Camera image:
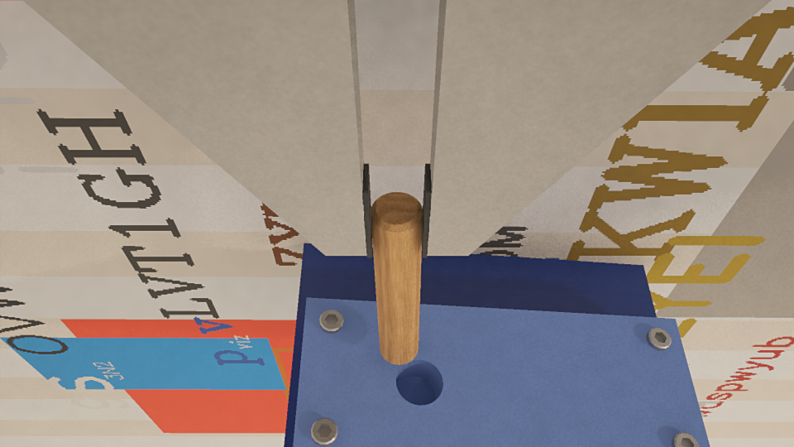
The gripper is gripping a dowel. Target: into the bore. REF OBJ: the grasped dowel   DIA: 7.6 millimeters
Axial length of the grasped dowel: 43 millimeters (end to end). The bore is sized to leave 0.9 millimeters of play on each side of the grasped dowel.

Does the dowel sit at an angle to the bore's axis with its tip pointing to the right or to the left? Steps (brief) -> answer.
Tip at (399, 348)
30 mm back along its center line: (397, 260)
If it were straight, that would be at (422, 270)
The difference has a component of 26.3 px to the left
At about 6.28 px/mm, that's 26.3 / 6.28 = 4.2 mm
Its tail end leans asin(4.2 / 30) = 8° that way, so its tip points to the right
Answer: right

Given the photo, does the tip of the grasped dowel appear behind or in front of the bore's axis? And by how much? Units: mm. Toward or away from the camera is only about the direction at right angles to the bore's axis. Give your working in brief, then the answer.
Tip at (399, 348), bore at (419, 381)
Gap along the axis ≈ 4.0 mm
Pushed straight in, it lands at (396, 357)
Its miss has a component of 15.6 px away from the viewer
Scale that way ≈ 4.7 px/mm
Offset = 15.6 / 4.7 = 3.3 mm
Answer: behind, 3.3 mm
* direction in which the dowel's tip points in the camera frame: [0.01, 0.62, 0.78]
